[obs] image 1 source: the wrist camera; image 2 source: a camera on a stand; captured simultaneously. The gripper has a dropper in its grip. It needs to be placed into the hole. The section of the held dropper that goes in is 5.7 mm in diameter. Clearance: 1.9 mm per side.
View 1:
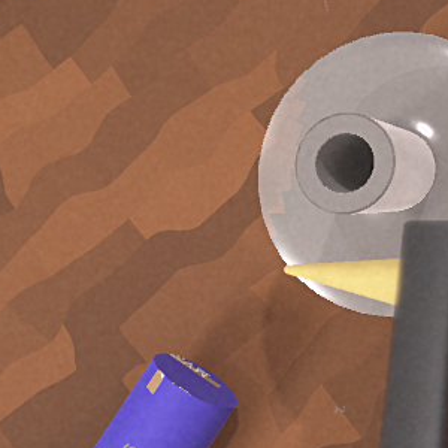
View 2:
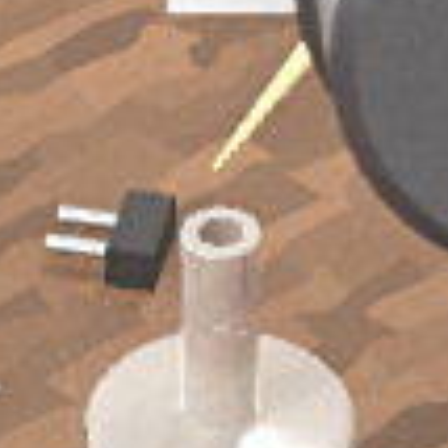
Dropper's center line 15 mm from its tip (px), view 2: [259, 114]
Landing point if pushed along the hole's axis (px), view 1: [334, 258]
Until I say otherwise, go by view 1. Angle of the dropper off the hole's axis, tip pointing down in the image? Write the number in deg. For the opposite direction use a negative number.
+1
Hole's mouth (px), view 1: [344, 162]
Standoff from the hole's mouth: 27.8 mm
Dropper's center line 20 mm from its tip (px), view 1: [342, 275]
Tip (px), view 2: [215, 167]
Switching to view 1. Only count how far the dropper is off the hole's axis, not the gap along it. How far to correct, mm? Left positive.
-0.9 mm
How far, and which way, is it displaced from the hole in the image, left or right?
0.9 mm left
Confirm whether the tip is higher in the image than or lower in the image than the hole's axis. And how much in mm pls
14.8 mm lower
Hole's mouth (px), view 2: [220, 231]
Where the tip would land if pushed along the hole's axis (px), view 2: [215, 279]
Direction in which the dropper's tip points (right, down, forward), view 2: [-0.55, 0.67, 0.50]
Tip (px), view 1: [288, 269]
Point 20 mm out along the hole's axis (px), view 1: [315, 158]
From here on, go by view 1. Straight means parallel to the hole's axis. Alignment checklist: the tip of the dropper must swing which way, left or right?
right
